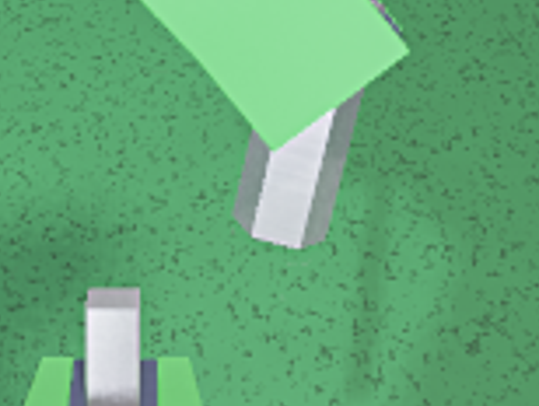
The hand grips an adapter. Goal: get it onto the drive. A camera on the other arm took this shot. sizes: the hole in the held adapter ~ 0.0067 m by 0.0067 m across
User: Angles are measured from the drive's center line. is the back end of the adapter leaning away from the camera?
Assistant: no
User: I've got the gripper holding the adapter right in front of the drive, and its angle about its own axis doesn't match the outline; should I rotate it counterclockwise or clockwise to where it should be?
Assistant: Rotate it 10° counterclockwise.
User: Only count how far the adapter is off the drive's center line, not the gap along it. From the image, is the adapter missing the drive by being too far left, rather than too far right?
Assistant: No
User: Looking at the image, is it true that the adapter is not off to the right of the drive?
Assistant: No
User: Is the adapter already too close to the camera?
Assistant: No
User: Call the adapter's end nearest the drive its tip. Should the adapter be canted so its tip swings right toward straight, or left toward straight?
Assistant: Right
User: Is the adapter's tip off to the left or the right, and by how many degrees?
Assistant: The left, 12°
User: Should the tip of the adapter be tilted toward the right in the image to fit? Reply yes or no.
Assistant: yes
